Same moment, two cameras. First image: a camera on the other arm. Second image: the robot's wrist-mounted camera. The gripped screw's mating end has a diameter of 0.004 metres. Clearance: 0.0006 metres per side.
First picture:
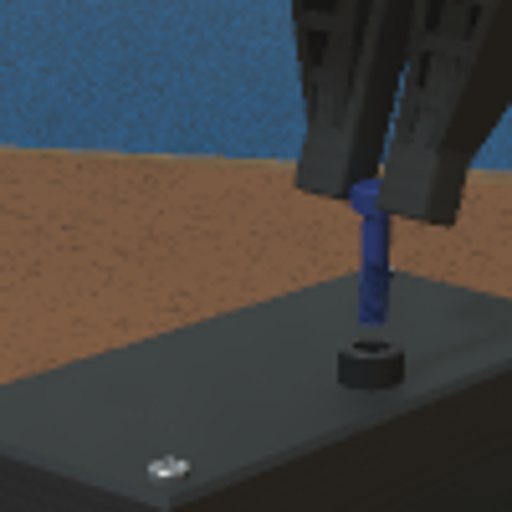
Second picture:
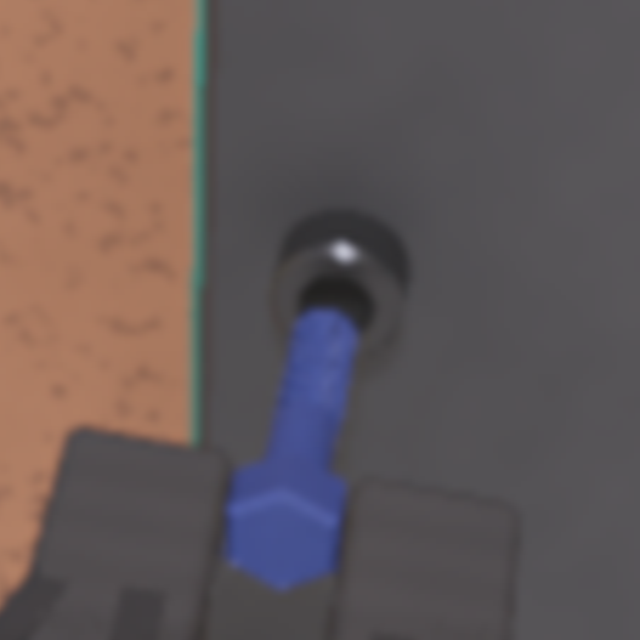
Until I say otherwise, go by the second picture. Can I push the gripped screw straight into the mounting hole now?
Yes. It's lined up and straight, so push it straight in.
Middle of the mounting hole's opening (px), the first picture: (371, 346)
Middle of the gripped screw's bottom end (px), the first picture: (372, 322)
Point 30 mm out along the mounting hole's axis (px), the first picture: (380, 130)
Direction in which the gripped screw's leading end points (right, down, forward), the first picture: [-0.07, 0.99, 0.15]
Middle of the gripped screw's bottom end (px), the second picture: (324, 335)
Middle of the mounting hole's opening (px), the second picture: (335, 307)
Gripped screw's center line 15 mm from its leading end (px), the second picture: (291, 494)
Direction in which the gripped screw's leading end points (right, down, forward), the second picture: [0.10, -0.43, 0.90]
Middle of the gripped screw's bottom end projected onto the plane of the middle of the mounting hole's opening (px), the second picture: (331, 302)
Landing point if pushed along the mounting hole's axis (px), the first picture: (371, 347)
